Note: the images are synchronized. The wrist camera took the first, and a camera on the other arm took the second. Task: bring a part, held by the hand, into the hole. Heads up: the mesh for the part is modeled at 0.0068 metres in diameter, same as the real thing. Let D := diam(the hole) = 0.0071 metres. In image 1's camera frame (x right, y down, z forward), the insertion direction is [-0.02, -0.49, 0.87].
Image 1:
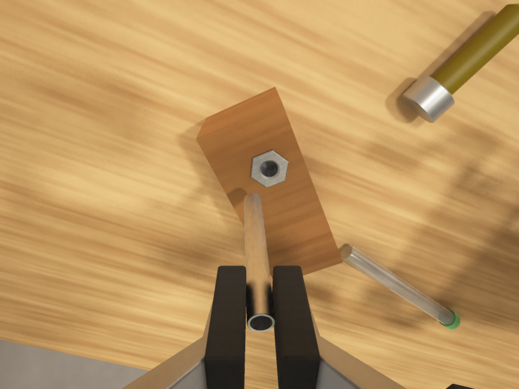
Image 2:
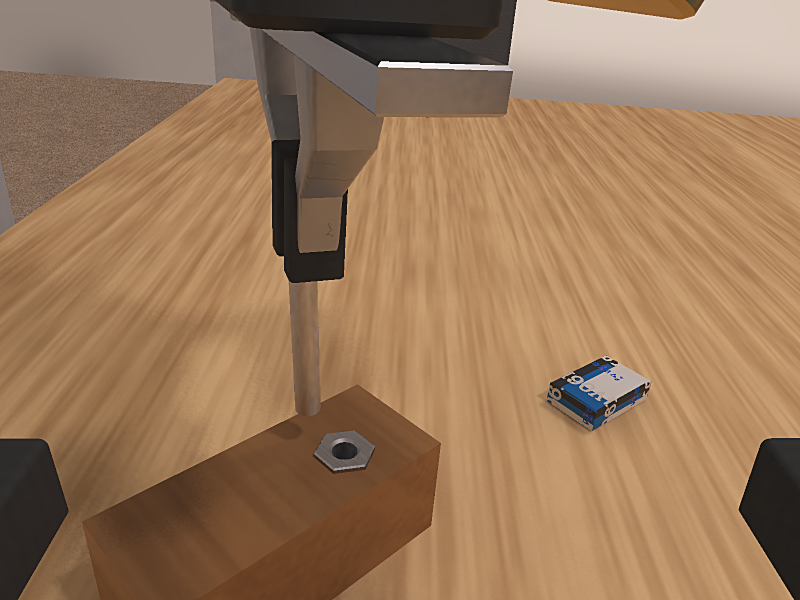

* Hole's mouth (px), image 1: (269, 170)
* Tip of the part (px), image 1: (252, 200)
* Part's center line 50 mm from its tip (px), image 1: (259, 302)
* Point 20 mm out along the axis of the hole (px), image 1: (272, 192)
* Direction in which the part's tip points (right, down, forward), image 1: [-0.05, -0.51, 0.86]
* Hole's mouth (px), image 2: (344, 448)
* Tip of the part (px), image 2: (308, 407)
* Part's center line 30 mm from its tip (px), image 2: (304, 313)
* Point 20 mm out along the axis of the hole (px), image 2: (346, 389)
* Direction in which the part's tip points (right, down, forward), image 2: [-0.04, 0.86, 0.51]
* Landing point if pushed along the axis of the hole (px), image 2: (308, 437)
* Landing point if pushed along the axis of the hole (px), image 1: (252, 188)

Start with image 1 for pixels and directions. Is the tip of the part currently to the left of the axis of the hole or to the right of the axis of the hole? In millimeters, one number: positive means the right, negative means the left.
-7.8

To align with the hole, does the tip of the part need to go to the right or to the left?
Right

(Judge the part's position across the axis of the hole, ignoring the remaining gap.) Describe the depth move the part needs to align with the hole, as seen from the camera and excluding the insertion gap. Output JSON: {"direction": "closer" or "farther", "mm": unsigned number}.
{"direction": "closer", "mm": 7.8}

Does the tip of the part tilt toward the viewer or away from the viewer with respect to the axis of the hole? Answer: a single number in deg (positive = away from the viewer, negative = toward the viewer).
-2

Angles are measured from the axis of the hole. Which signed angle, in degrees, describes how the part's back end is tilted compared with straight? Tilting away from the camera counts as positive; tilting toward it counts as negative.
+2°

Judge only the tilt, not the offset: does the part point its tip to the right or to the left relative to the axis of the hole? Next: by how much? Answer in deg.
Left, 2 degrees
